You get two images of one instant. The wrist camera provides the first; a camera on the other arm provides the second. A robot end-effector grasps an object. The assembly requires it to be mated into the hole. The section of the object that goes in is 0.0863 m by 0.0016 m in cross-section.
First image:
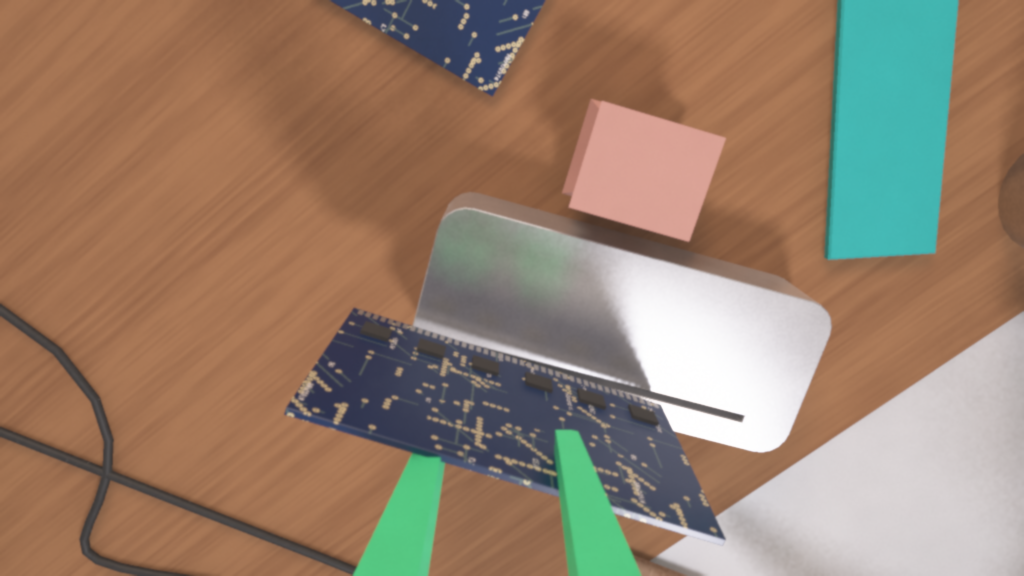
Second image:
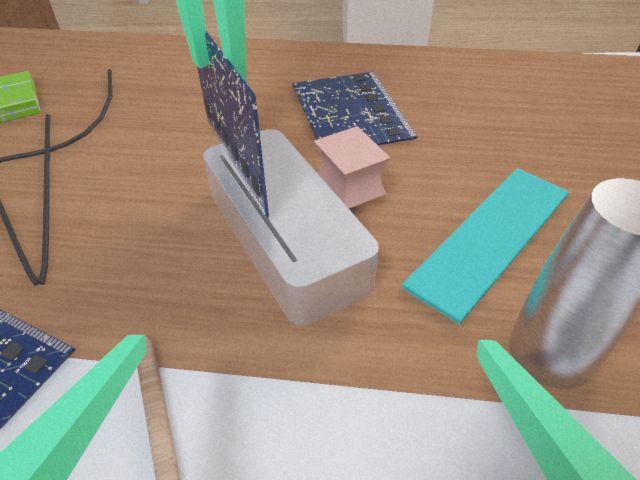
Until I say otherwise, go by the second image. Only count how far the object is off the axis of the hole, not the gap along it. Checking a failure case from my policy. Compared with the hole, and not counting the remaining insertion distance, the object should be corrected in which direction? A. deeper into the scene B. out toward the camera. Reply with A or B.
B
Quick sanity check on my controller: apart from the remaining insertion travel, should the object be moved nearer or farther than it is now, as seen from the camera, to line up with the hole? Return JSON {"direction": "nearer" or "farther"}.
{"direction": "nearer"}
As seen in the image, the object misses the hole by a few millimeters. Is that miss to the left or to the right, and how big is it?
To the left, 6.2 mm
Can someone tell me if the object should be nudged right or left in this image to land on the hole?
It should be nudged right.
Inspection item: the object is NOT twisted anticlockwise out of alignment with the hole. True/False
True
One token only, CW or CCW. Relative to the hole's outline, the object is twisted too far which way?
CW
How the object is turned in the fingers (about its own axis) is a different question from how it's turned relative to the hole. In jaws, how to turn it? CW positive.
-17.6°
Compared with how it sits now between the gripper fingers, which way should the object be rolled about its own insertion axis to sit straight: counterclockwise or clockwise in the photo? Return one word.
counterclockwise
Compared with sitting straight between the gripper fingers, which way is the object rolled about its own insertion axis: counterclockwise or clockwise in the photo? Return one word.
clockwise
